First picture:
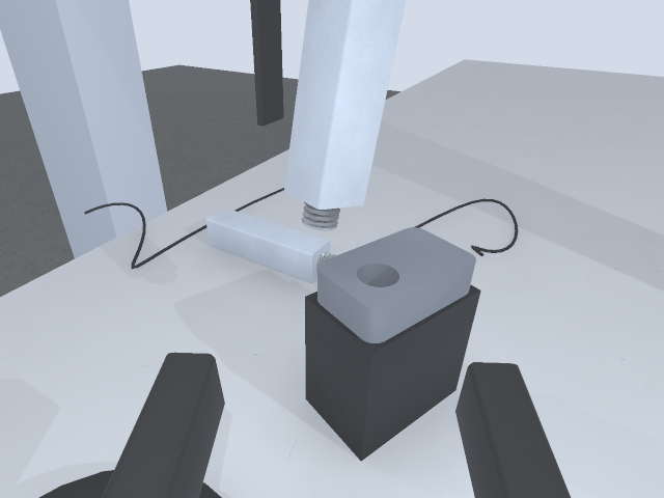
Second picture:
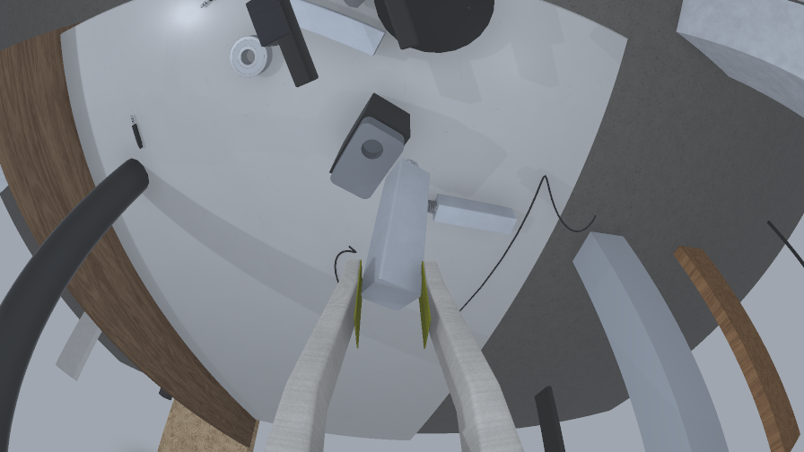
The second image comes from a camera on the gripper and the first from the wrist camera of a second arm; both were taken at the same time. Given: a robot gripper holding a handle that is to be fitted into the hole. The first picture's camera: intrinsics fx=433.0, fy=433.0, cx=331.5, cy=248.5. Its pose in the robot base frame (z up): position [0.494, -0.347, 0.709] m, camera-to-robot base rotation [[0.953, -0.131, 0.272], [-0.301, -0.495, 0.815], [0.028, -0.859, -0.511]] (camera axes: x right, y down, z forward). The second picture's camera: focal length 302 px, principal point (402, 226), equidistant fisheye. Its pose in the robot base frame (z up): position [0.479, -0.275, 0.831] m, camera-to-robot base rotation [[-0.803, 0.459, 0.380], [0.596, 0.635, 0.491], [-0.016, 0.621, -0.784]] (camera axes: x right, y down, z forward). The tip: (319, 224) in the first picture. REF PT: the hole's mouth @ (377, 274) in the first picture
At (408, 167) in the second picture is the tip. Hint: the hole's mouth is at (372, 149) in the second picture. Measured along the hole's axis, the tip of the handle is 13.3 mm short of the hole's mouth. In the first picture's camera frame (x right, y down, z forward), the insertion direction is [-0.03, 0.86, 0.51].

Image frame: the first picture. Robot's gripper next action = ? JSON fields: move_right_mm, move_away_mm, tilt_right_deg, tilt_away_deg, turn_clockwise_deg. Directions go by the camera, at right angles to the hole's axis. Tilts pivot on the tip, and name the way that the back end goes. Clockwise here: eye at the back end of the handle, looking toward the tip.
{"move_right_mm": 25.6, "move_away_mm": -16.5, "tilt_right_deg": -8, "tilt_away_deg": -8, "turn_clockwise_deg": 0}
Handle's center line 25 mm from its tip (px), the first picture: (328, 167)
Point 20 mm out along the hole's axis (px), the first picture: (382, 231)
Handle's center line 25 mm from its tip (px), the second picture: (405, 187)
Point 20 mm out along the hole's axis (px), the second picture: (369, 160)
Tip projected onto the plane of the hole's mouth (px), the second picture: (408, 159)
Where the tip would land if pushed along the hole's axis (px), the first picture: (319, 250)
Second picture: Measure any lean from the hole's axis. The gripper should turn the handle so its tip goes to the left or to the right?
So the tip goes to the left.
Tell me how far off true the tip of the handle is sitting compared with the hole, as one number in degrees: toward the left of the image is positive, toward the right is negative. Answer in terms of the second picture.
-4°
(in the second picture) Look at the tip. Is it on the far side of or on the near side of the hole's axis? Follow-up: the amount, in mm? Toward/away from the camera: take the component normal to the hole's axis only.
5.4 mm to the far side
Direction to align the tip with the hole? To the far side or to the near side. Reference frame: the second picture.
Near side
